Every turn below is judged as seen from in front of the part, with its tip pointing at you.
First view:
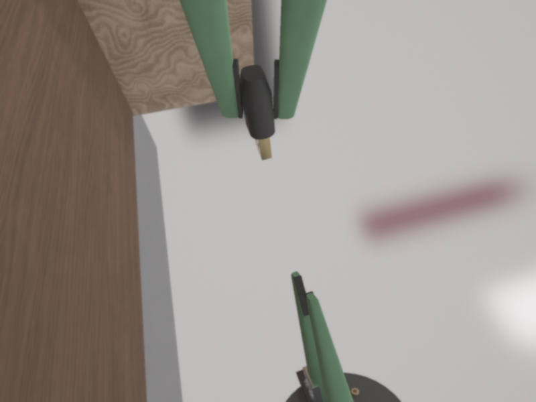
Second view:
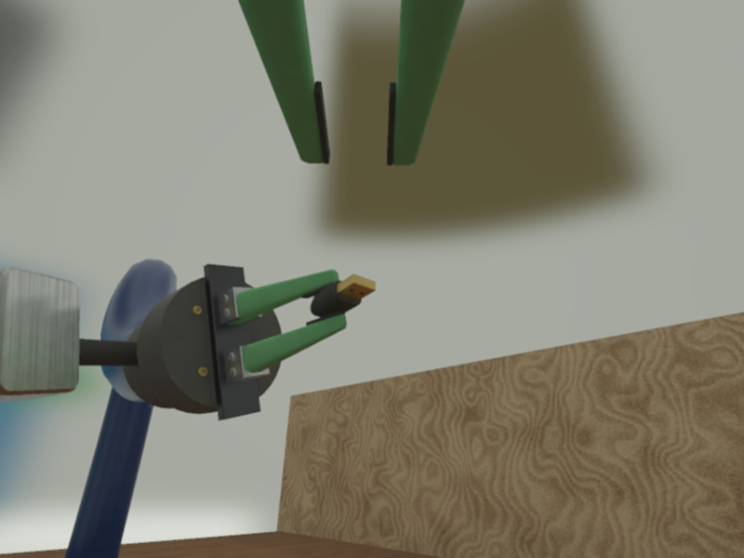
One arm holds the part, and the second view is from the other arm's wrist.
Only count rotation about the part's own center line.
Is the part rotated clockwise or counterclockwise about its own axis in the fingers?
Clockwise
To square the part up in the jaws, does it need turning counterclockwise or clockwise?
Counterclockwise
